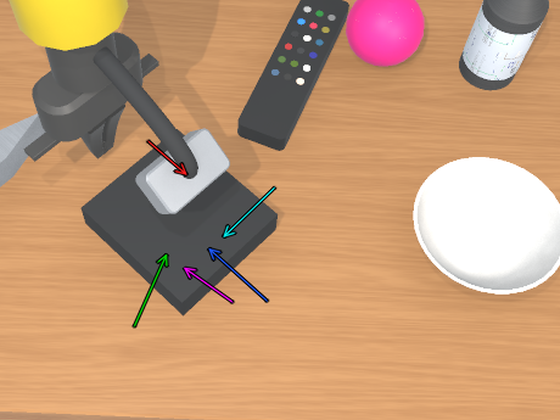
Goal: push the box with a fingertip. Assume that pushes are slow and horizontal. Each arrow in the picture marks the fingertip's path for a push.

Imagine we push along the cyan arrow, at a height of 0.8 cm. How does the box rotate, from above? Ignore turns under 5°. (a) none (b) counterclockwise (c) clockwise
c
